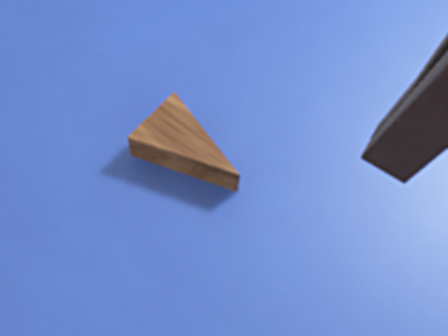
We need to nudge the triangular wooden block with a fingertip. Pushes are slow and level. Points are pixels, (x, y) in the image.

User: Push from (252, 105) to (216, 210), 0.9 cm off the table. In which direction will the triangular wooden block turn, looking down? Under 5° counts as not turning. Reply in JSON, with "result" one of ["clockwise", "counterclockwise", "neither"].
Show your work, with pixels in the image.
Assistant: In the image, it goes mostly down.
The center of mass is at (180, 142).
The push's line passes right of the center of mass.
Pushing down, right of the center of mass, turns it clockwise.
Answer: {"result": "clockwise"}
